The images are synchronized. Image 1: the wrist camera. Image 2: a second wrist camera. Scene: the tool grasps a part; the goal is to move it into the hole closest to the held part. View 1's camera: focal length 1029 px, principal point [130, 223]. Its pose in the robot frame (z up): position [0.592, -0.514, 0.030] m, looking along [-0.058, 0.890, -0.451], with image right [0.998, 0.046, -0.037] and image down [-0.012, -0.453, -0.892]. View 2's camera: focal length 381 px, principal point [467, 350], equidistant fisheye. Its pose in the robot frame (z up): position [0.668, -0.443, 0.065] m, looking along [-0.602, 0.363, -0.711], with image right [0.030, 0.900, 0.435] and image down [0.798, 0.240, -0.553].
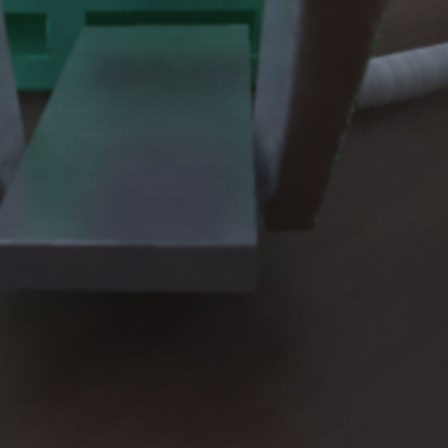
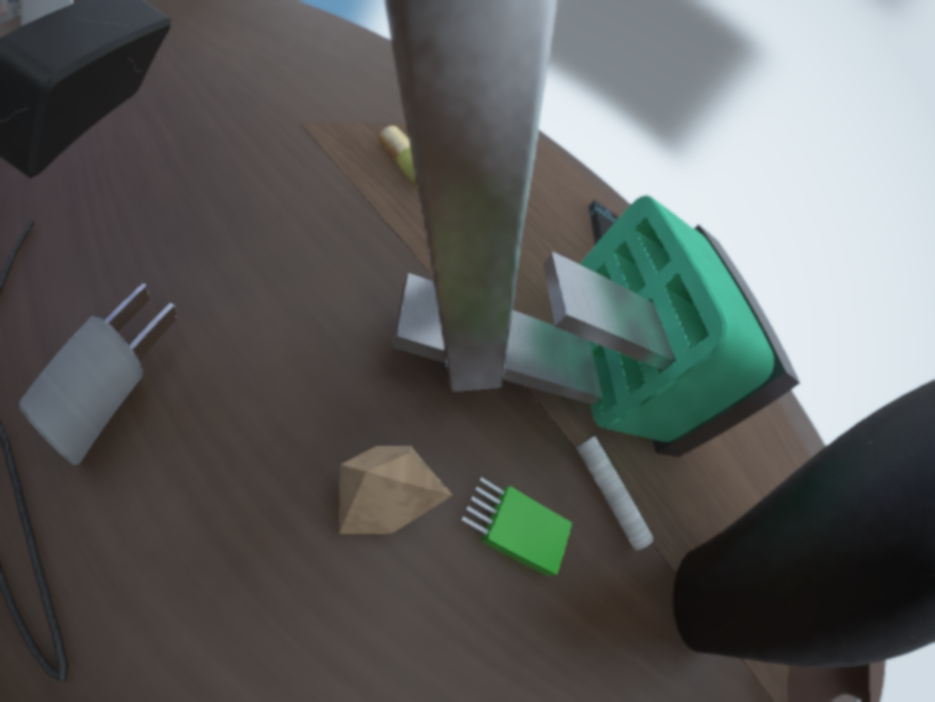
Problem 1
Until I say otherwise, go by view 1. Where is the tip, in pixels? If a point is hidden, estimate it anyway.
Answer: [165, 42]
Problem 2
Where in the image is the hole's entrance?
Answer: [171, 33]
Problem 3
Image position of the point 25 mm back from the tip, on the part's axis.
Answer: [155, 92]
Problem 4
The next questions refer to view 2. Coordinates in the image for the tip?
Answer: [591, 370]
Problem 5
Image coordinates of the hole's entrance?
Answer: [602, 376]
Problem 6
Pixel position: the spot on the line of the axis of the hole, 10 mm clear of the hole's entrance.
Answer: [584, 370]
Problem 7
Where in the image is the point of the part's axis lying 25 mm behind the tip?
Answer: [540, 353]
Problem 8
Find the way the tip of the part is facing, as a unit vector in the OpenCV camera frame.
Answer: [0.90, 0.28, 0.34]
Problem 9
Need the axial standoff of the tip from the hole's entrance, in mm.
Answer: 6.8
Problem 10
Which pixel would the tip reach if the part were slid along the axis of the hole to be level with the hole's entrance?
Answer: [603, 374]
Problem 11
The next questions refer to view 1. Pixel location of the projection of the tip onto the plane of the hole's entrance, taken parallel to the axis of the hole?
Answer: [168, 30]
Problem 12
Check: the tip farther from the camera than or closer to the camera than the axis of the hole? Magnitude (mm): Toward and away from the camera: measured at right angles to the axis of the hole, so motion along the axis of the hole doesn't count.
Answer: 0.5 mm closer
